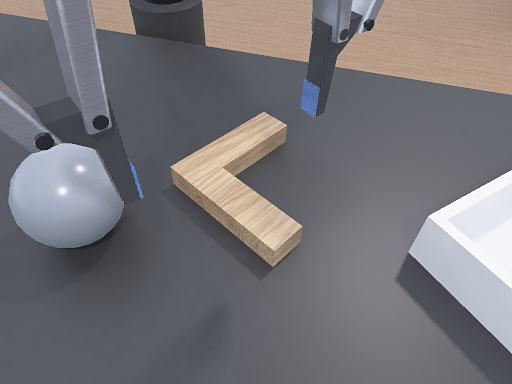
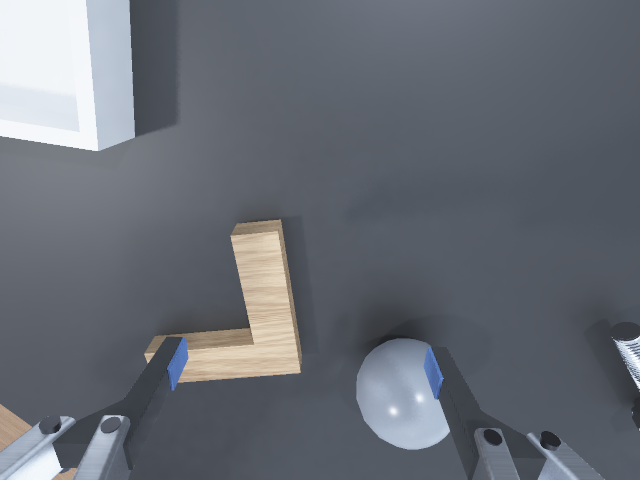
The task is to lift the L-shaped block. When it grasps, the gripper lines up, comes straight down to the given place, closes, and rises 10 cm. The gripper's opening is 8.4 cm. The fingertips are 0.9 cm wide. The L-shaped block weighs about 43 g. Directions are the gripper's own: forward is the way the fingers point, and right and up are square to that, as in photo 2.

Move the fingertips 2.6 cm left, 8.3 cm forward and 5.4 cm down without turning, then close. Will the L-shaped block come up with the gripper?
Yes.
